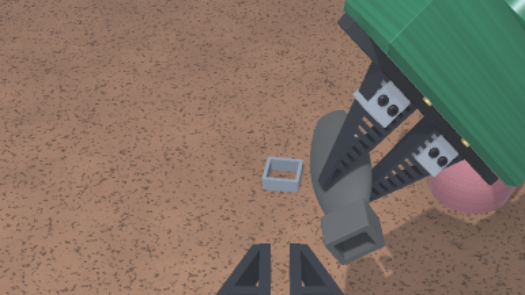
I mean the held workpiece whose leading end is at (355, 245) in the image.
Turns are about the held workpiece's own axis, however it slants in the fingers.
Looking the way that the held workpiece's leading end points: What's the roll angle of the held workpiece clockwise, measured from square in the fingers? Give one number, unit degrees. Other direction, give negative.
-9
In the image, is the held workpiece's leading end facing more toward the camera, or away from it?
toward
